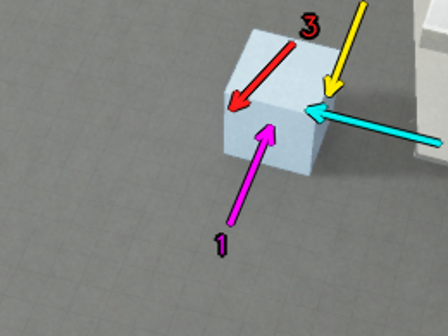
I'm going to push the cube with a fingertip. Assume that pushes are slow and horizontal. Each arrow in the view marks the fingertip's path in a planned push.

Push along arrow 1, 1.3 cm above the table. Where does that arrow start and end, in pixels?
From [230, 223] to [270, 127]

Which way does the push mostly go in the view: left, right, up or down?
up

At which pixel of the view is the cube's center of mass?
[281, 102]

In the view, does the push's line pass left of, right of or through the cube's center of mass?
Through it

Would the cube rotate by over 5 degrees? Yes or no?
No
